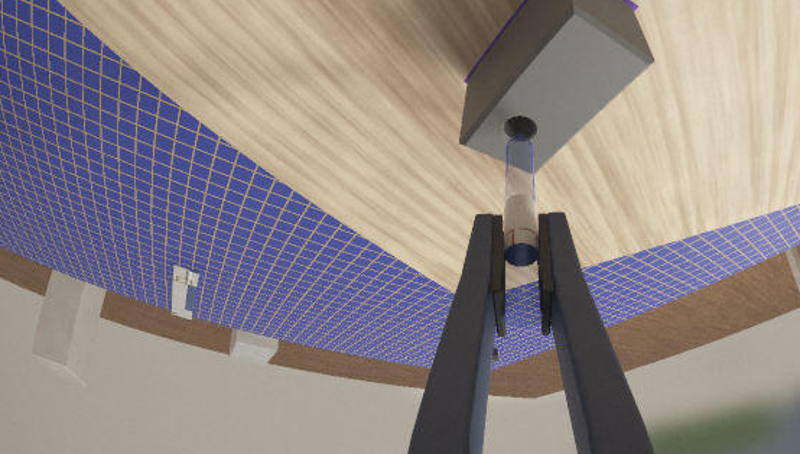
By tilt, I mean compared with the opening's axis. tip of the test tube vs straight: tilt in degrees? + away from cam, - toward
+11.2°
